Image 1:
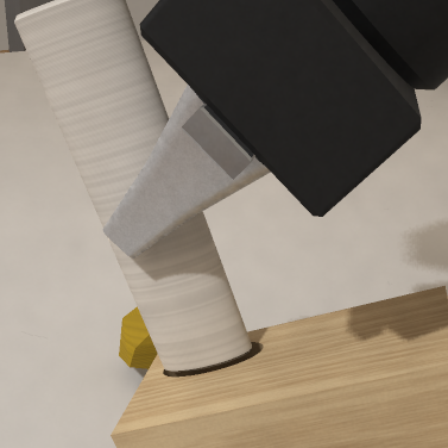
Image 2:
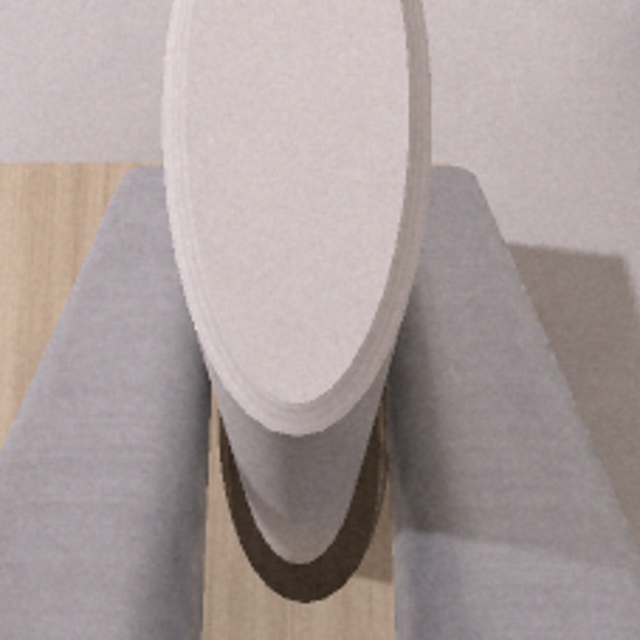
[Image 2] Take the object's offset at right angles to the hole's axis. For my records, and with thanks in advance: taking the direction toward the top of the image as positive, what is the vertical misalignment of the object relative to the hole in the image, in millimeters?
+1.0 mm

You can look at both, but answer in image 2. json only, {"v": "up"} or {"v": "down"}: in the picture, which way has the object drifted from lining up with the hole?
{"v": "up"}
